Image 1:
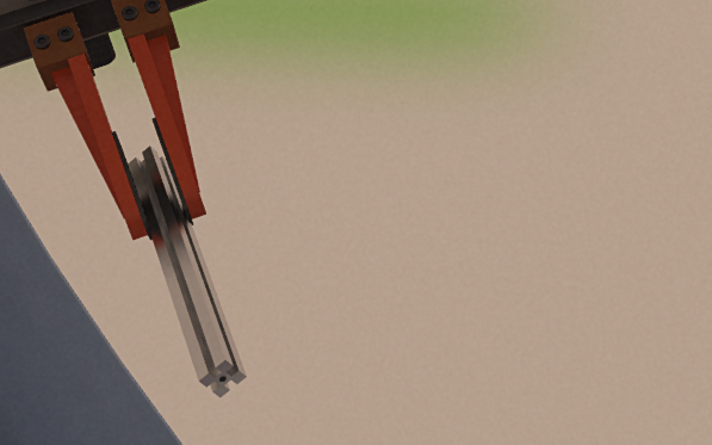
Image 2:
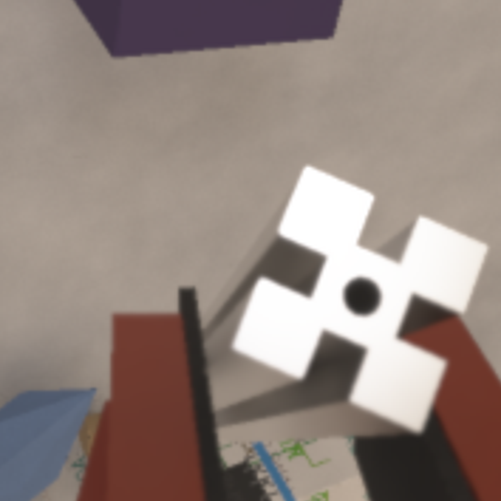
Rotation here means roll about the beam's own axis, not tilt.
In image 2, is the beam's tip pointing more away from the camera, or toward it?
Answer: away
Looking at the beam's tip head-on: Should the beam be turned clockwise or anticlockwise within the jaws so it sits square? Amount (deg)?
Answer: 24° clockwise
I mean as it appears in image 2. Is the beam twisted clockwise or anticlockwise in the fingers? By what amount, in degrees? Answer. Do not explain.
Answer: 24° clockwise
